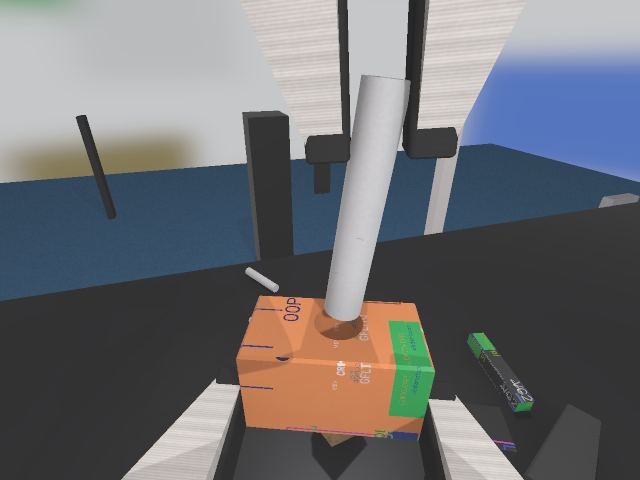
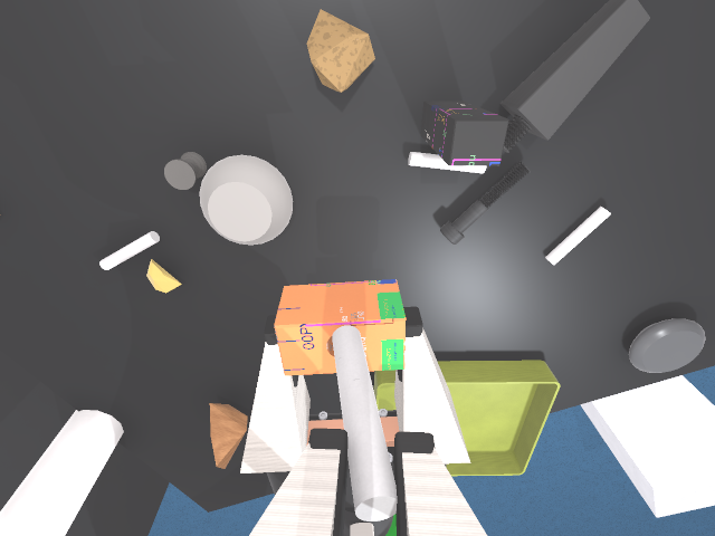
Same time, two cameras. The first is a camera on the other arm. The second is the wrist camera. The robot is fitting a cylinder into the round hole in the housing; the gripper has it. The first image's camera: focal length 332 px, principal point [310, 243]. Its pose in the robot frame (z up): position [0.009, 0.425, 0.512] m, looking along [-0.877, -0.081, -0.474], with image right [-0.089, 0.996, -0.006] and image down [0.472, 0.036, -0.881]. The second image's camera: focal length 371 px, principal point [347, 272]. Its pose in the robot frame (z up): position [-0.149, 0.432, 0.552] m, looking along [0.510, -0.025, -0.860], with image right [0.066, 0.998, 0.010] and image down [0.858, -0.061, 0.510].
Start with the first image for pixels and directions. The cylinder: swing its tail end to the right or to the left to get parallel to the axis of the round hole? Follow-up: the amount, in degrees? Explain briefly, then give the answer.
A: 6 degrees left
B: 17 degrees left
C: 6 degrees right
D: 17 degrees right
Tip at [342, 308]
50 mm back along its center line: [379, 117]
If it were straight, that would be at [351, 115]
The difference has a component of 27.7 px to the right
At about 4.96 px/mm, that's 27.7 / 4.96 = 5.6 mm
Its tail end leans asin(5.6 / 50) = 6° that way, so its tip points to the left
Final answer: A
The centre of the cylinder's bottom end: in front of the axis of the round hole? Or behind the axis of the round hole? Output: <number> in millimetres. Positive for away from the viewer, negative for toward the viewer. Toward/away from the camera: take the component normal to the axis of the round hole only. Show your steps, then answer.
The first image: tip at [342, 308], round hole at [338, 322]
The second image: tip at [346, 336], round hole at [344, 346]
Let g be the gap along the axis, d the offset away from the first image's camera, and s the offset to the right in the first image
s ≈ 0.8 mm
In the first image it looks 3.8 mm out along the axis: 0.75 g + 0.66 d = 3.8
In the second image it looks -3.2 mm out along the axis: 0.67 g - 0.74 d - 0.03 s = -3.2
Solving: g = 0.7 mm, d = 4.9 mm
Final answer: 4.9
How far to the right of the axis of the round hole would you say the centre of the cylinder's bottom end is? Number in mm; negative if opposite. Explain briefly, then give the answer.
Tip at [342, 308], round hole at [338, 322]
Gap along the axis ≈ 0.7 mm
Pushed straight in, it lands at [342, 310]
Its miss has a component of 3.0 px to the right
Scale that way ≈ 3.72 px/mm
Offset = 3.0 / 3.72 = 0.8 mm
Final answer: 0.8
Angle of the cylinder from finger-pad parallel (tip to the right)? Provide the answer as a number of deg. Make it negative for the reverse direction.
-11
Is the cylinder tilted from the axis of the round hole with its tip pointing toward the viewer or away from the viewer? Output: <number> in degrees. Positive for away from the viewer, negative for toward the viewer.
0
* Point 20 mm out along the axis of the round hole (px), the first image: [341, 257]
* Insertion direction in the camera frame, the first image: [0.01, 0.88, 0.47]
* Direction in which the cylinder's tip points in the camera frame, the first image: [-0.10, 0.87, 0.48]
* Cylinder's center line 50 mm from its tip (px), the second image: [371, 476]
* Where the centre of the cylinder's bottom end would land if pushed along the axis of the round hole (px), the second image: [346, 335]
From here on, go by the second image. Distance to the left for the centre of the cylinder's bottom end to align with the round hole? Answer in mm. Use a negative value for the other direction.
0.6
